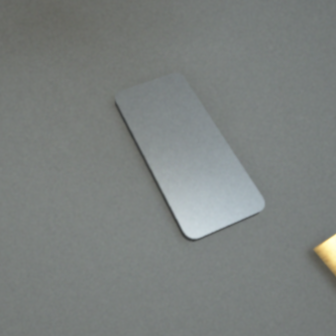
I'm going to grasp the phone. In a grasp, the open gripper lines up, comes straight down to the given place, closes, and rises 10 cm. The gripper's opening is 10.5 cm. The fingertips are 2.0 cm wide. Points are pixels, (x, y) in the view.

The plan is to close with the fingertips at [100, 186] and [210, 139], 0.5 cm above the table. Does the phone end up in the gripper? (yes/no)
no
